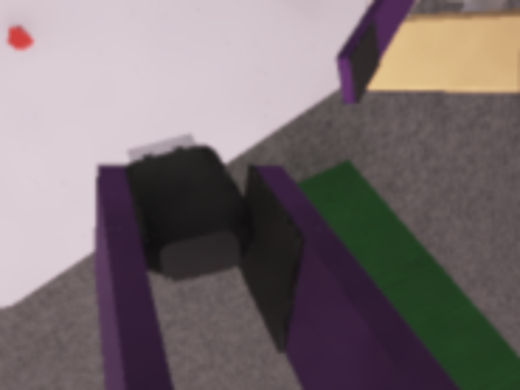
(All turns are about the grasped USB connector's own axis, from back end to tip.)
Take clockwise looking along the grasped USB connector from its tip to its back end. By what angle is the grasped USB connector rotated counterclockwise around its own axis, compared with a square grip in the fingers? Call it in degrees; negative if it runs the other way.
-16

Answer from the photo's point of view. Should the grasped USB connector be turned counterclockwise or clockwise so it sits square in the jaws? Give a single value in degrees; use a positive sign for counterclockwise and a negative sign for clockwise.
-16

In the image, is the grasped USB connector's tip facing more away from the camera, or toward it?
away

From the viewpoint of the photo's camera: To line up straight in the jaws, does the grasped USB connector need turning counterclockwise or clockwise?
clockwise

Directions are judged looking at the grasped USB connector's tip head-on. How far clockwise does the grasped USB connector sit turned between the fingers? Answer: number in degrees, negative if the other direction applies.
16
